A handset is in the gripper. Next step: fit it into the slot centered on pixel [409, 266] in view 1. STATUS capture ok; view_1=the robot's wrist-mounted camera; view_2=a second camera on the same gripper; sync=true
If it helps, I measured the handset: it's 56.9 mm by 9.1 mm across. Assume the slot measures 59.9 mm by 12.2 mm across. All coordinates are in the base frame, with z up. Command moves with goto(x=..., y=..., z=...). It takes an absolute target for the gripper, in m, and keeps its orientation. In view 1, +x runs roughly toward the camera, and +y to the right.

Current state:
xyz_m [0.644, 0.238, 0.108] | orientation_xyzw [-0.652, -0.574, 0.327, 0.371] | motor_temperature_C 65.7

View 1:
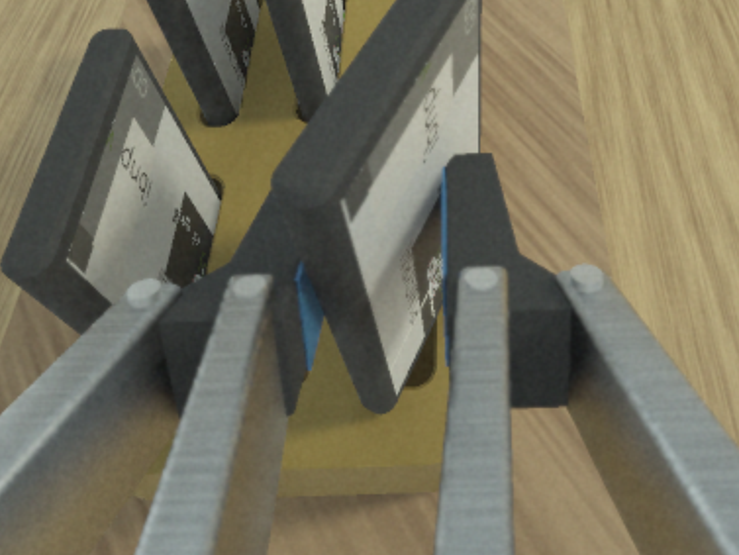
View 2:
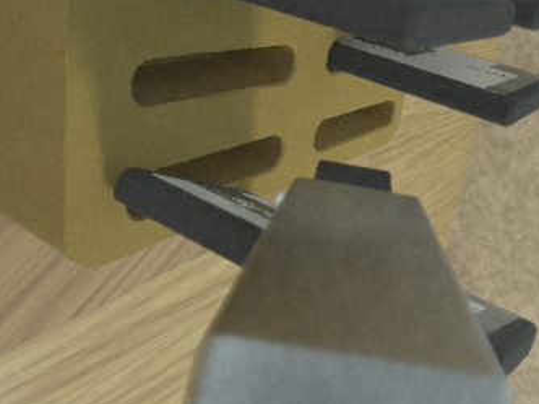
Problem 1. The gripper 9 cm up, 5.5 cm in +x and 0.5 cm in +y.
goto(x=0.699, y=0.243, z=0.198)

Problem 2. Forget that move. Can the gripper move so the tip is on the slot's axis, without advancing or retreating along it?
goto(x=0.633, y=0.235, z=0.108)
